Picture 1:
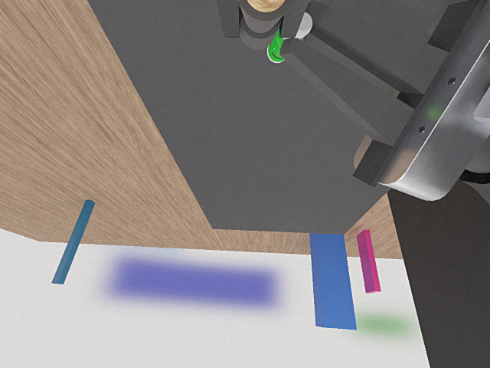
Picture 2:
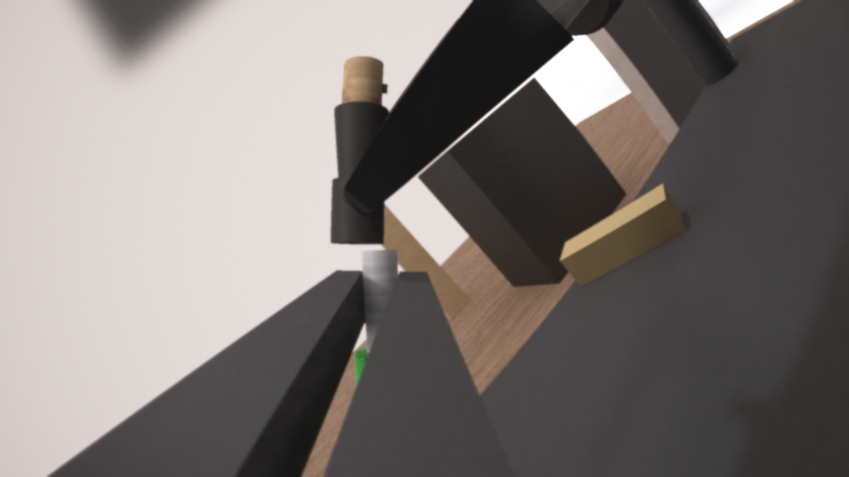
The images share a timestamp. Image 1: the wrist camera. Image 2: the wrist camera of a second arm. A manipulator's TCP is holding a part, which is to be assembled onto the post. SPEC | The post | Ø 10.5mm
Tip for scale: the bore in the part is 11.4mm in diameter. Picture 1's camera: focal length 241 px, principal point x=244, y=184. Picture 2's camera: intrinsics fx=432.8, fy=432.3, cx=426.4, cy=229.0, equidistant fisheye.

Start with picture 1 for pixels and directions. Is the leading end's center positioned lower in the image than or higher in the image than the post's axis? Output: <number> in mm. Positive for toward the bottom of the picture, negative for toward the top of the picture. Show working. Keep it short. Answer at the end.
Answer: Leading end at x=258, y=29, post at x=302, y=24
Gap along the axis ≈ 2.8 mm
Pushed straight on, it lands at x=257, y=30
Its miss has a component of 6.2 px toward the bottom of the picture
Scale that way ≈ 2.28 px/mm
Offset = 6.2 / 2.28 = 2.7 mm
=> 2.7
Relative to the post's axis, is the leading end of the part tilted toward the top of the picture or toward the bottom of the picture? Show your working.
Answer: Leading end at x=258, y=29
30 mm back along its center line: x=262, y=6
If it were straight, that would be at x=261, y=12
The difference has a component of 5.7 px toward the top of the picture
At about 3.08 px/mm, that's 5.7 / 3.08 = 1.9 mm
Its rear end leans asin(1.9 / 30) = 4° that way, so its leading end points toward the bottom of the picture
=> down
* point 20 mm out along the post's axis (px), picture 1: x=312, y=13
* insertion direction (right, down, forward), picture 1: [0.00, -0.37, 0.93]
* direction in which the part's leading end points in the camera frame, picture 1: [-0.01, -0.31, 0.95]
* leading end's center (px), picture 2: x=357, y=243
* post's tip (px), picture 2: x=379, y=250
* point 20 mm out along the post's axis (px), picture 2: x=376, y=182
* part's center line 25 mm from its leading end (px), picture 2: x=358, y=172
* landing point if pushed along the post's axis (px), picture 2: x=357, y=251
